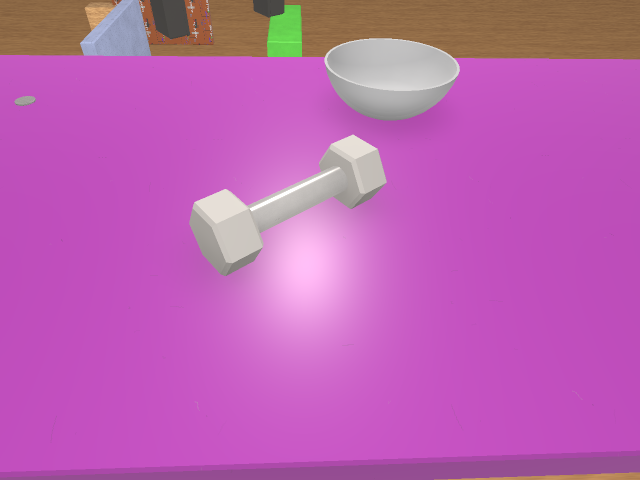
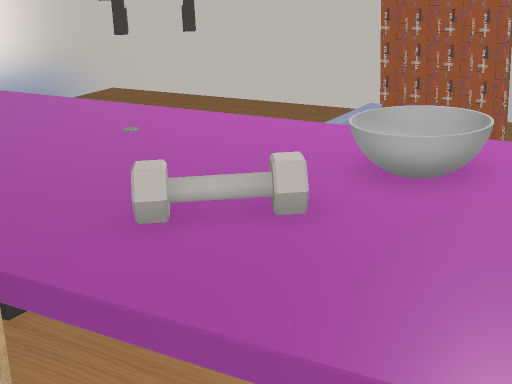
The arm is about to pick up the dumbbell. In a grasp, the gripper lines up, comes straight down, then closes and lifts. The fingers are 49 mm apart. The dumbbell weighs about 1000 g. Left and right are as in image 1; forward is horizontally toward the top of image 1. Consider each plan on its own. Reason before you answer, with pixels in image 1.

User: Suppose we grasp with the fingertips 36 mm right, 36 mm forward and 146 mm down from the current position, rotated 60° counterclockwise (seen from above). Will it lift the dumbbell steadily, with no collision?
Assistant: Open fingertips: (292, 179) and (300, 214)
Their height above the table: 31 mm
Way in: clear.
The fingers overlap it by 8 mm from their tips.
They meet a corner or a slope.
That's too steep for friction to hold.
Answer: No

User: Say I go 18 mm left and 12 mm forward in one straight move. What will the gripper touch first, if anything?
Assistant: Path of the gripper's tip: (224, 22) to (196, 15)
Height above the table: 177 mm to 177 mm
Nothing is in the way.
Answer: Nothing
